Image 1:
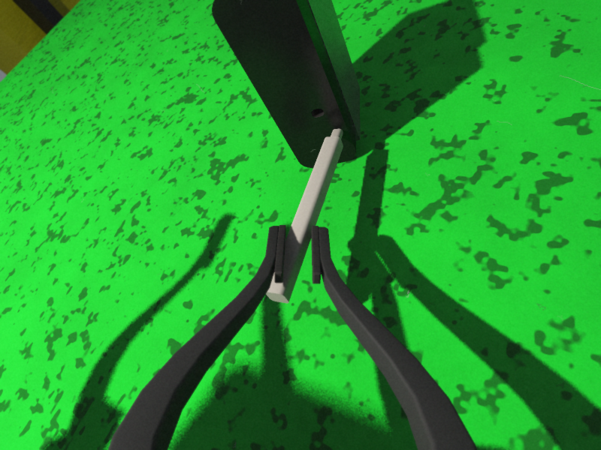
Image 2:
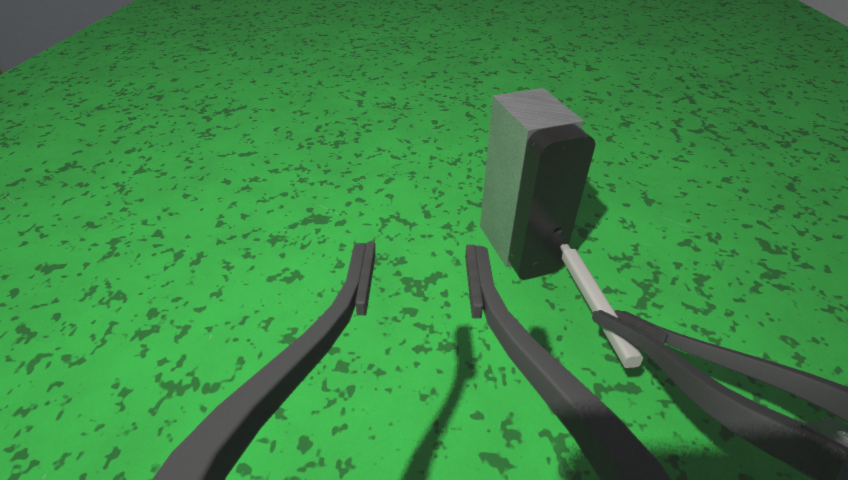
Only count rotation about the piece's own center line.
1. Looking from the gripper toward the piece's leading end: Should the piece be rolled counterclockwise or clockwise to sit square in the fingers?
clockwise

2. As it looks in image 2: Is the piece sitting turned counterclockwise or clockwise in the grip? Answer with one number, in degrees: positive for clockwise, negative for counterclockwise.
-21

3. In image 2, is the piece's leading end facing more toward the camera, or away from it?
away
